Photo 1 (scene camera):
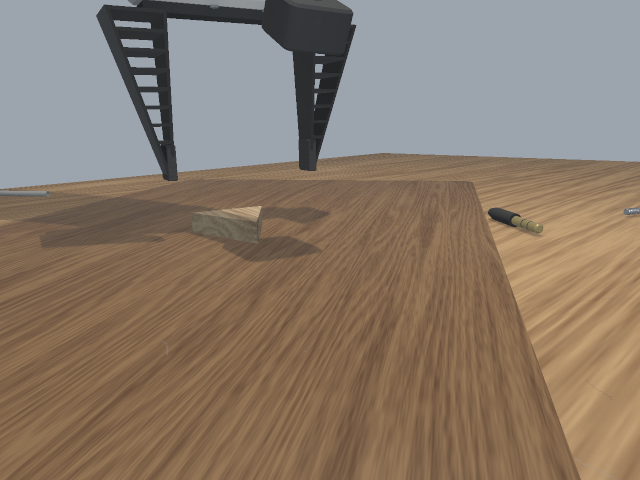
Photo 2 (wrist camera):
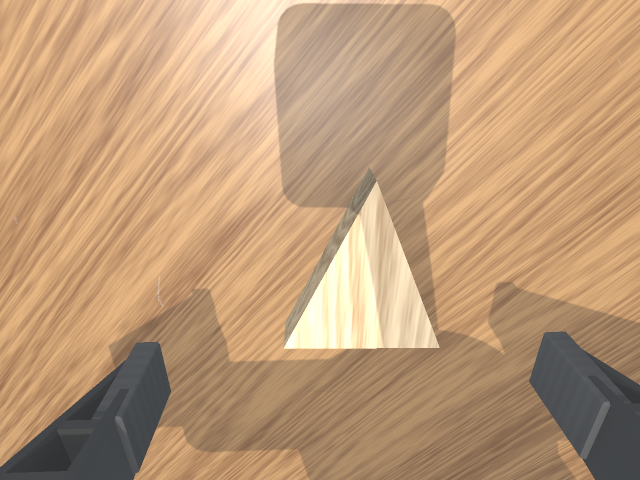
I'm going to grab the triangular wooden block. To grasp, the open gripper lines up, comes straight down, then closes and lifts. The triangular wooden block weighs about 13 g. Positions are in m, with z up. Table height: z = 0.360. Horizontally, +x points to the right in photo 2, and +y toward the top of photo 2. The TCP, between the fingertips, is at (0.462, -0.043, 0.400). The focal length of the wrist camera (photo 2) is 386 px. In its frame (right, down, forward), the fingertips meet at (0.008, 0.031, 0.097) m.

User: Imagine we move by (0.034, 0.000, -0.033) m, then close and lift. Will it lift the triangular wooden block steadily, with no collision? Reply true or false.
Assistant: false
